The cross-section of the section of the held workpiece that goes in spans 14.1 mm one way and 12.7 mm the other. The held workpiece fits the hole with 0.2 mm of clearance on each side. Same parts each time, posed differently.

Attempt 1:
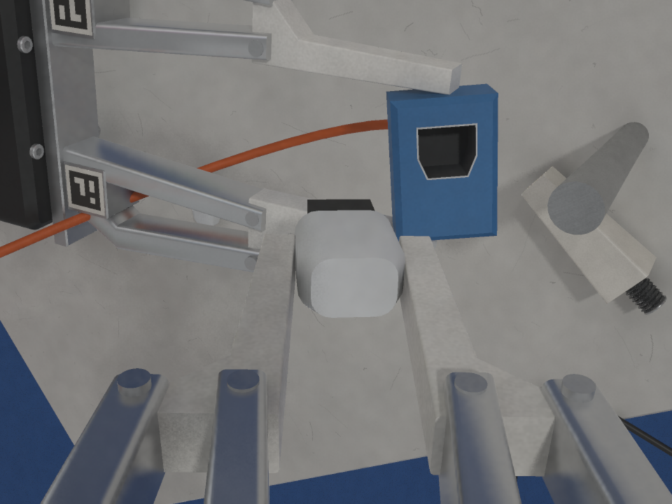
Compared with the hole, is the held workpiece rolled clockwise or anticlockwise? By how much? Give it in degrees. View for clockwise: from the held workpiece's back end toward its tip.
Clockwise, 5°
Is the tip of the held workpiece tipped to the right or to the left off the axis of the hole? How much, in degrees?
Left, 5°
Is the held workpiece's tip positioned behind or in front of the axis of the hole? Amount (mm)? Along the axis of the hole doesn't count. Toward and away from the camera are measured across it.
Behind, 2.1 mm
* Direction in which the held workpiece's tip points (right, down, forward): [-0.08, -0.37, 0.93]

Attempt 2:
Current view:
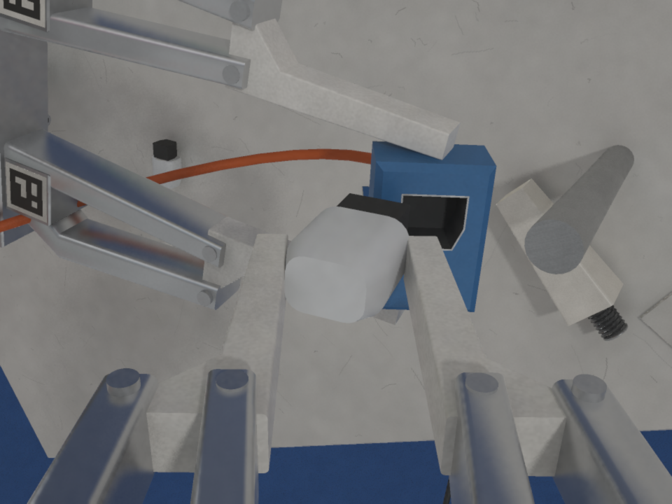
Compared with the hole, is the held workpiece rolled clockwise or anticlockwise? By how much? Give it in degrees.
Clockwise, 1°
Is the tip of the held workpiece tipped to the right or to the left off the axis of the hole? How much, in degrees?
Right, 19°
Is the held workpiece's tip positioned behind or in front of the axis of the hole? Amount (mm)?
In front, 4.0 mm
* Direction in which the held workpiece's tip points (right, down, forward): [0.35, -0.39, 0.85]

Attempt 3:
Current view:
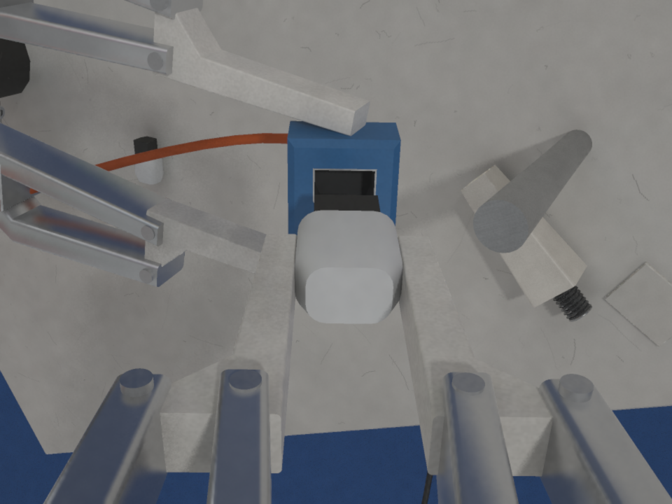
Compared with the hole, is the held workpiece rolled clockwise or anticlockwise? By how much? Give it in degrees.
0°
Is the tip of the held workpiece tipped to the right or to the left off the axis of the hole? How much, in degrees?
0°
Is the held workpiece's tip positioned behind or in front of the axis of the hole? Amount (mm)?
0.0 mm
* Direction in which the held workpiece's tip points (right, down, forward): [0.00, -0.45, 0.89]
